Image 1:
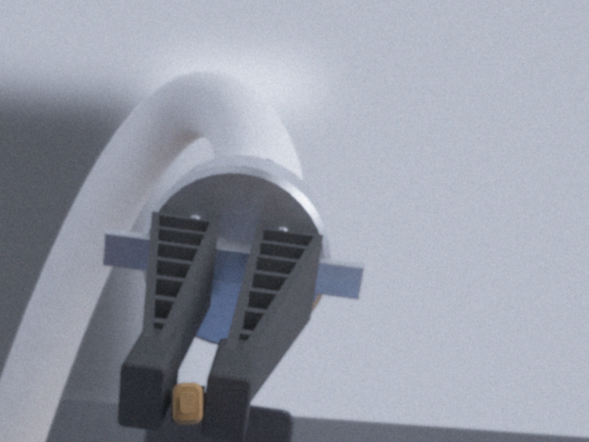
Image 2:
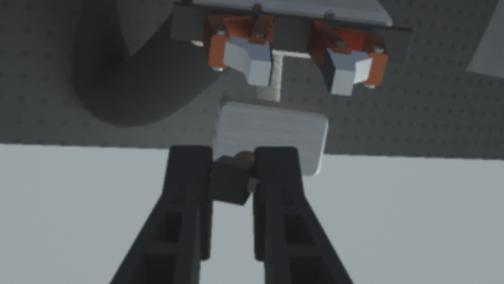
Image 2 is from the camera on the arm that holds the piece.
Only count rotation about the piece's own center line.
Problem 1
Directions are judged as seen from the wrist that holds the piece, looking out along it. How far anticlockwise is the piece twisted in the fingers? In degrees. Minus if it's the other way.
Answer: -9
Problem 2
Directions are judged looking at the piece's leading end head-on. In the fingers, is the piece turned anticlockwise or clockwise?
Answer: Anticlockwise
